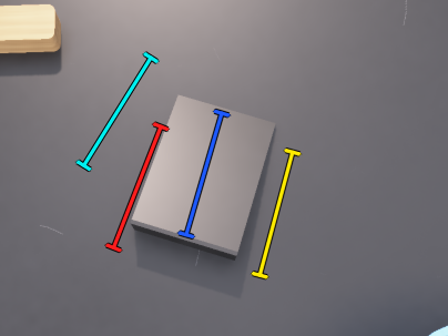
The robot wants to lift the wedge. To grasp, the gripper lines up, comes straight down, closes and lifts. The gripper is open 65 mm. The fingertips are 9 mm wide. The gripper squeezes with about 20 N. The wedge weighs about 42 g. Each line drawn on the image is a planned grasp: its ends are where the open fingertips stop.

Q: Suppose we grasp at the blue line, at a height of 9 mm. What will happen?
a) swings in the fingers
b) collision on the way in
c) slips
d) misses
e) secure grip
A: b
